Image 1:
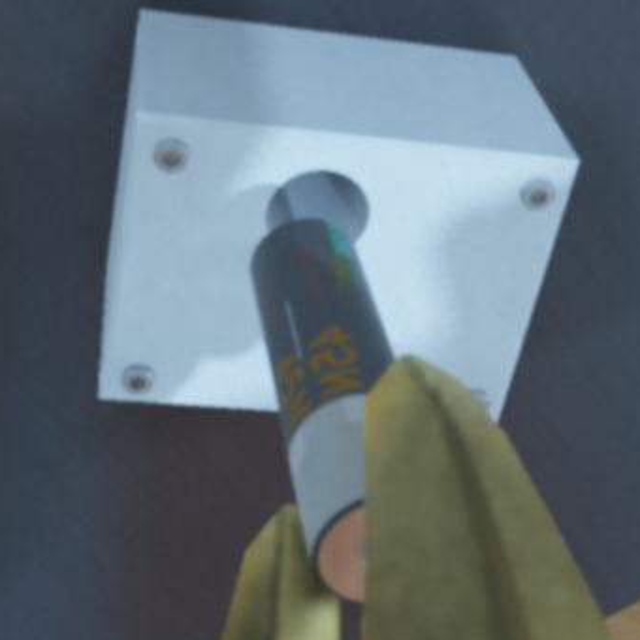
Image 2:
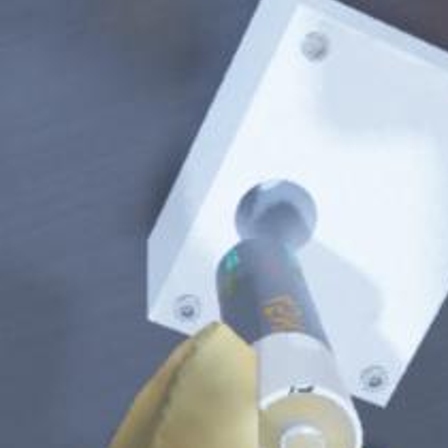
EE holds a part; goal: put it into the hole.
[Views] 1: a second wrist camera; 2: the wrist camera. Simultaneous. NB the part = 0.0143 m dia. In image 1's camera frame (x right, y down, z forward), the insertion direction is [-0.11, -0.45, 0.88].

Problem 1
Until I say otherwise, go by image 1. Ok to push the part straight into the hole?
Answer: No. Tilt the part's tail end 3.2° to the left, pivoting on its tip. Move the part 3.2 mm to the right and 4.8 mm further from the camera. Then slide it straight in.
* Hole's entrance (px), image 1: [317, 215]
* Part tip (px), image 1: [303, 263]
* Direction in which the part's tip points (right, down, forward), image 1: [-0.17, -0.44, 0.88]
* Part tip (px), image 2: [258, 277]
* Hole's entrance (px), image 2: [276, 218]
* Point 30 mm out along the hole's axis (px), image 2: [299, 292]
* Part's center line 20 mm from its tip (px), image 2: [272, 330]
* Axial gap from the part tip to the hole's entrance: 18.3 mm
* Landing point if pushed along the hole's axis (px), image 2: [248, 233]
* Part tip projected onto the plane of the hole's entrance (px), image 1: [290, 191]
